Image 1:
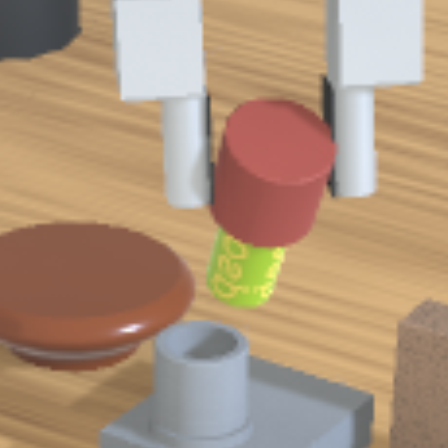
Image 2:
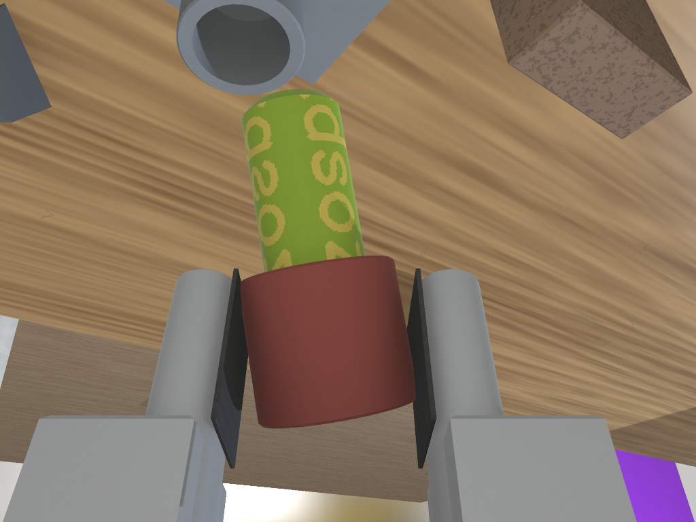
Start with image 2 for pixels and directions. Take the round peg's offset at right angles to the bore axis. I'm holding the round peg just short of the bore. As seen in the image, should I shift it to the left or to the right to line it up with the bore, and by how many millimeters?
To the left, 10 mm
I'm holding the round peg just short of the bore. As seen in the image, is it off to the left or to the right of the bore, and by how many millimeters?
To the right, 10 mm
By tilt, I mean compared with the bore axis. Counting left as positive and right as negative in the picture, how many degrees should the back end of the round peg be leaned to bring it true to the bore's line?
11°
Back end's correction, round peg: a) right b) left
b
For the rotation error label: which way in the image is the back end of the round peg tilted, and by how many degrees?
Right, 11°
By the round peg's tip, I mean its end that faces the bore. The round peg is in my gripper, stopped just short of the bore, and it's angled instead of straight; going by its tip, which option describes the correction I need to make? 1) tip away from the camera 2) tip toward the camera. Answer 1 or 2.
1
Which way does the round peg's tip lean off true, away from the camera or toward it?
Toward
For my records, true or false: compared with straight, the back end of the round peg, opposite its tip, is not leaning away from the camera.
False
